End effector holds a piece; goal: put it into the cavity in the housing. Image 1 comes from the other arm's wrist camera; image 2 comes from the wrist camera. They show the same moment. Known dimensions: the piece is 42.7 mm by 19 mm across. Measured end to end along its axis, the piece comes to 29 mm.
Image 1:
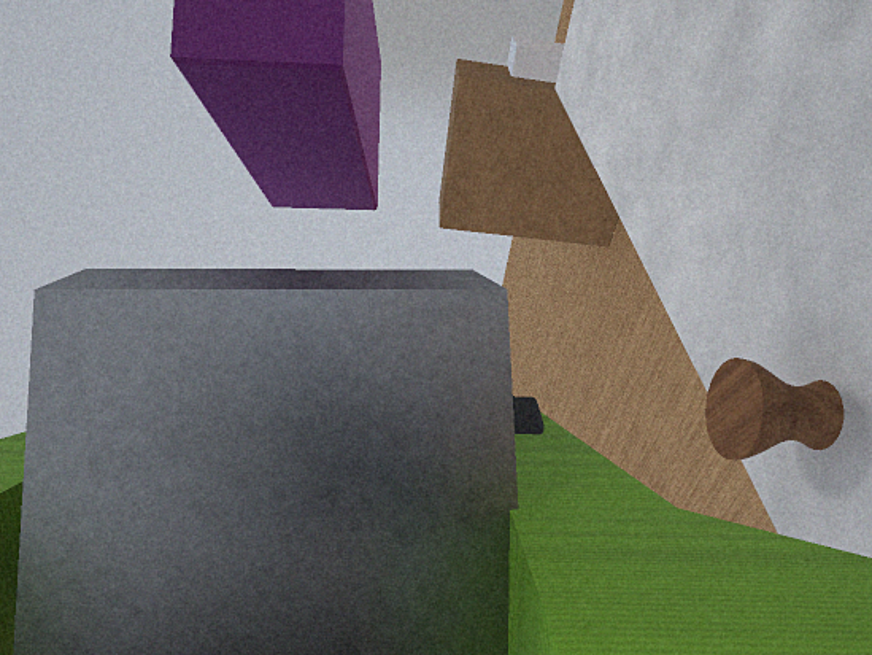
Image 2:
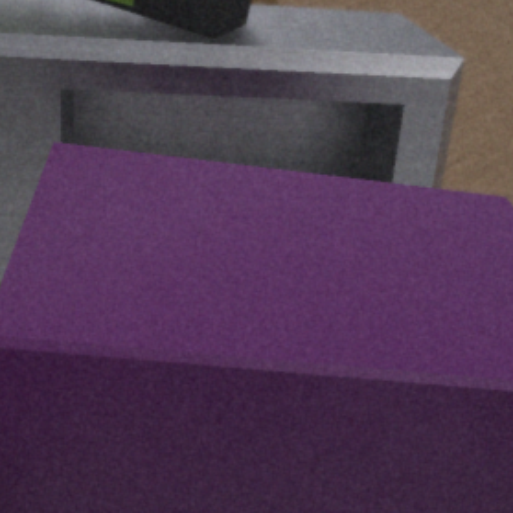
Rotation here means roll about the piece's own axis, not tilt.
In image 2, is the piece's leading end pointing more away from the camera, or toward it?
Away
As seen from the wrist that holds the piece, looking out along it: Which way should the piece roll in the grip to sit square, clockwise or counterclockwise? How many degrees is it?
11 degrees counterclockwise
